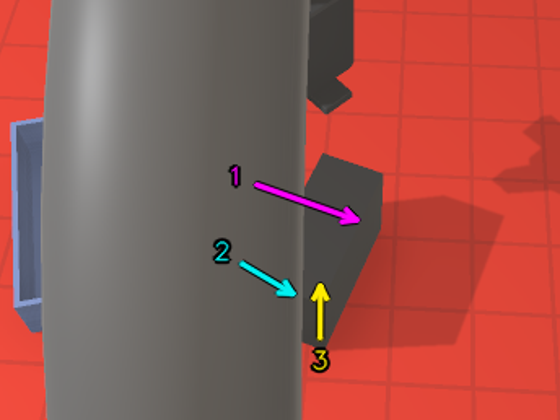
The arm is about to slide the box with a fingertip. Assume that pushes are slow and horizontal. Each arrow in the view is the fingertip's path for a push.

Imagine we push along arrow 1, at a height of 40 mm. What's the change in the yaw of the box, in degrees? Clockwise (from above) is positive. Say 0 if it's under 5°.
53
